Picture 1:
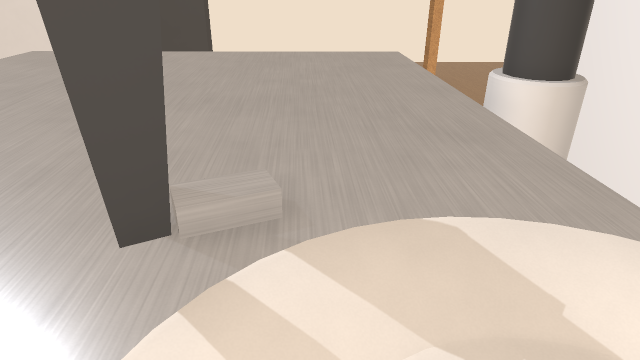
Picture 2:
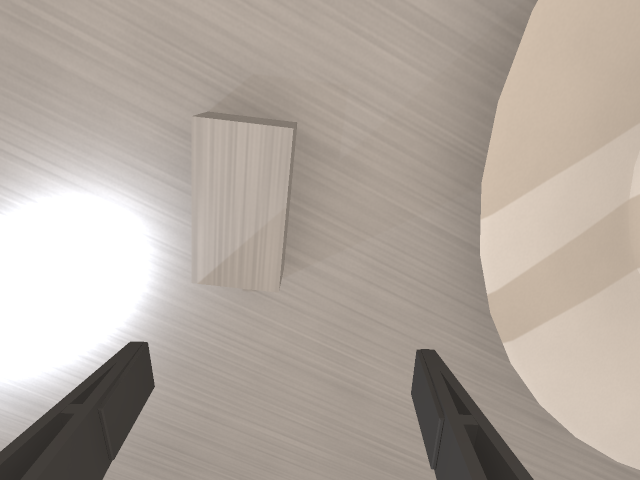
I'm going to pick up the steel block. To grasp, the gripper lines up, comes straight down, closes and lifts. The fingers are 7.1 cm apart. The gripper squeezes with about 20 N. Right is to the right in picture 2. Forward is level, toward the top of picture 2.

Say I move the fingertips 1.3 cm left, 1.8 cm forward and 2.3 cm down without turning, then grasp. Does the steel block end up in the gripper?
Yes
